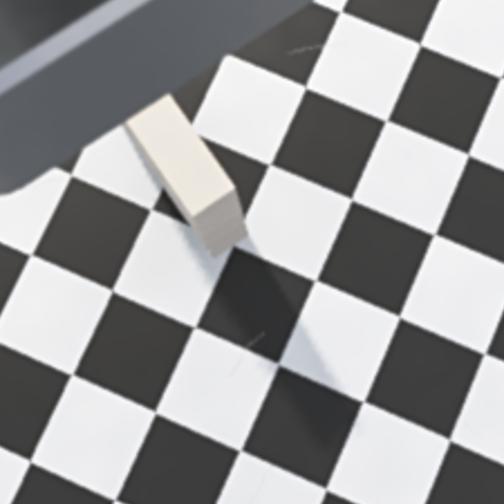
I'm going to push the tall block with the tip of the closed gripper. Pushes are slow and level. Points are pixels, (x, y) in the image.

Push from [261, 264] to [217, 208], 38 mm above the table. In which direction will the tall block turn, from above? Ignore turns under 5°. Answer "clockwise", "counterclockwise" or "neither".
neither
